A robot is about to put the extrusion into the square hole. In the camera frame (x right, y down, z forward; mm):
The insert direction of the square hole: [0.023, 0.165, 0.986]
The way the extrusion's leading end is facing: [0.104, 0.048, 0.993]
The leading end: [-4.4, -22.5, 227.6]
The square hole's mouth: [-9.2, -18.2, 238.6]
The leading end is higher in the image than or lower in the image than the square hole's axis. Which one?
Higher
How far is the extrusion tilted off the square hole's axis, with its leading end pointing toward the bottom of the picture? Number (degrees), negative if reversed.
-7
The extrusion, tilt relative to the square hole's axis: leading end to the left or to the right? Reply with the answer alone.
Right
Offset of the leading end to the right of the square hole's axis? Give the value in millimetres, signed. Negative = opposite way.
+5.0
